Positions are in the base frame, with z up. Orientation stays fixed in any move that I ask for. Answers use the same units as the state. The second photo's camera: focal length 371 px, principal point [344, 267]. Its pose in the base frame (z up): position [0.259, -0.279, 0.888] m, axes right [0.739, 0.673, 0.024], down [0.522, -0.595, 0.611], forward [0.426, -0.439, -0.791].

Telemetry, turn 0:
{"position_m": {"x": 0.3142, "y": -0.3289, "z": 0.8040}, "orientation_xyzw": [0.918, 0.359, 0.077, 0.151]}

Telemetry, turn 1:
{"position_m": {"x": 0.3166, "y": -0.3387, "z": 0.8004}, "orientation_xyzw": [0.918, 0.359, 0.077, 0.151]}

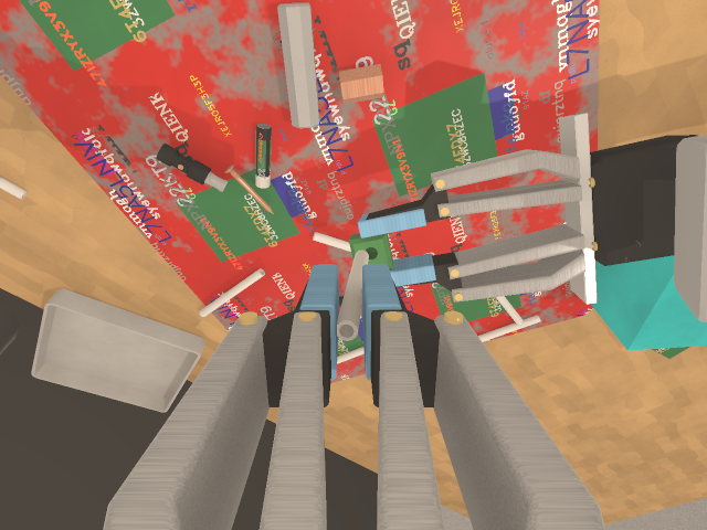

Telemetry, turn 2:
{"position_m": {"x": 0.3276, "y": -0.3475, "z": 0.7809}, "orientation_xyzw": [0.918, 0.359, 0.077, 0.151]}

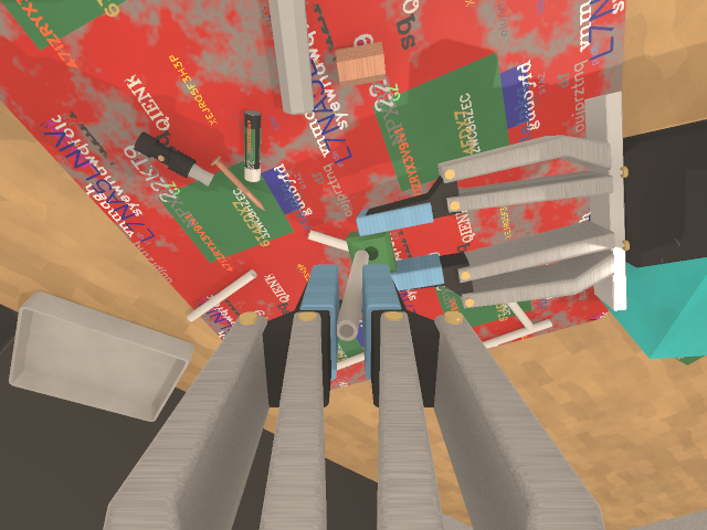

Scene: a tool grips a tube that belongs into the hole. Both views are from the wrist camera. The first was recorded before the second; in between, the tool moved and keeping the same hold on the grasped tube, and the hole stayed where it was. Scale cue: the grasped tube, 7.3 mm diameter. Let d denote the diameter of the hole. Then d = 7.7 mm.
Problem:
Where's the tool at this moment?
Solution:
{"x": 0.3276, "y": -0.3475, "z": 0.7809}

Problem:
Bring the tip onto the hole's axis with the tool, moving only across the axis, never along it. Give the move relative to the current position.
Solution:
{"x": 0.0023, "y": 0.0046, "z": 0.0001}

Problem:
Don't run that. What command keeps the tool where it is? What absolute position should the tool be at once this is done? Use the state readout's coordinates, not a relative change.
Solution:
{"x": 0.3276, "y": -0.3475, "z": 0.7809}
